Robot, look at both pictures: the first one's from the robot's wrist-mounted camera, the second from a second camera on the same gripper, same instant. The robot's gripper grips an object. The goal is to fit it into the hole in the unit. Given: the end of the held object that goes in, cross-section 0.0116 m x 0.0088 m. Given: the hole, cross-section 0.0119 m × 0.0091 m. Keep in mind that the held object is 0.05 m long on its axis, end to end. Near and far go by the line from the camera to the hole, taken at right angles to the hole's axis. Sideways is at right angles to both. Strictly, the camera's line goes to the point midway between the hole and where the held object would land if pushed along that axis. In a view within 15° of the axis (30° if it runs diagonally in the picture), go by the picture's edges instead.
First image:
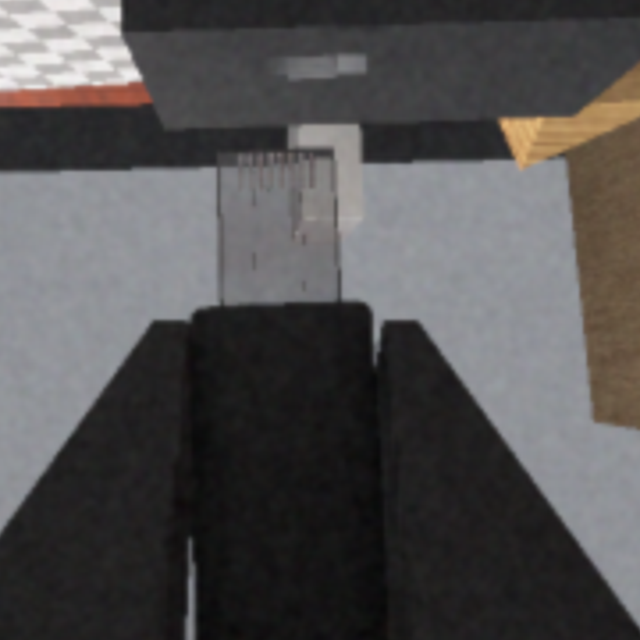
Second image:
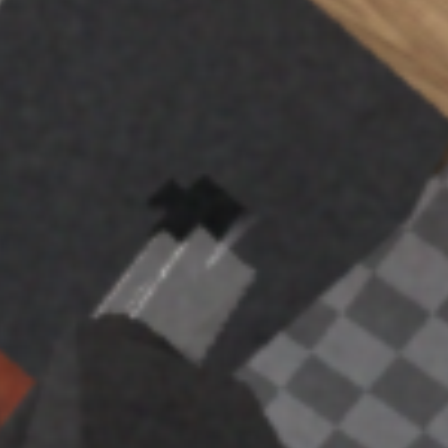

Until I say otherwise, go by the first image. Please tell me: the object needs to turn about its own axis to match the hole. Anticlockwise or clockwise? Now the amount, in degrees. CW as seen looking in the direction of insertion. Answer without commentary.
clockwise, 1°
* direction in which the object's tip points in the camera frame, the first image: [-0.04, -0.96, 0.27]
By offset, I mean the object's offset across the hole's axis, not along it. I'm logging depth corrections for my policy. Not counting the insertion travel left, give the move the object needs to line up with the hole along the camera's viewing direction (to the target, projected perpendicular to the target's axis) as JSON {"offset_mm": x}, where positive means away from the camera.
{"offset_mm": 2.3}
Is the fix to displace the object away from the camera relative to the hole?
Yes
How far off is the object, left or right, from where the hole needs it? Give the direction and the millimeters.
4.2 mm left
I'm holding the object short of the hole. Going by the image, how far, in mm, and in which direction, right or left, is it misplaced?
4.2 mm, left
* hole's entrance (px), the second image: (199, 227)
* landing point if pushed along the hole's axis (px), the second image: (238, 219)
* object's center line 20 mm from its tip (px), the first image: (282, 359)
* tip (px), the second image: (197, 280)
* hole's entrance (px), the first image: (313, 65)
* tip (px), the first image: (275, 154)
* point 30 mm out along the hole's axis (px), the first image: (325, 359)
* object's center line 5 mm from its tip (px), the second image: (174, 313)
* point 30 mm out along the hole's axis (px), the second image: (49, 436)
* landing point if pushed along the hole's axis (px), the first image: (272, 60)
